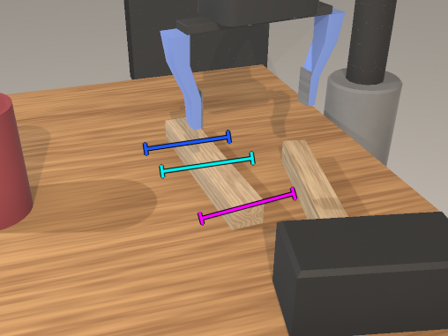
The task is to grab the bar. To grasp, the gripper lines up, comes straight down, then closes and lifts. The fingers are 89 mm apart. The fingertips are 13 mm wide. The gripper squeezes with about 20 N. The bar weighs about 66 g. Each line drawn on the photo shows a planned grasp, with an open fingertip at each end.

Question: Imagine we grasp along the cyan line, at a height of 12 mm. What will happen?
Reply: It's held firmly, and lifts cleanly.
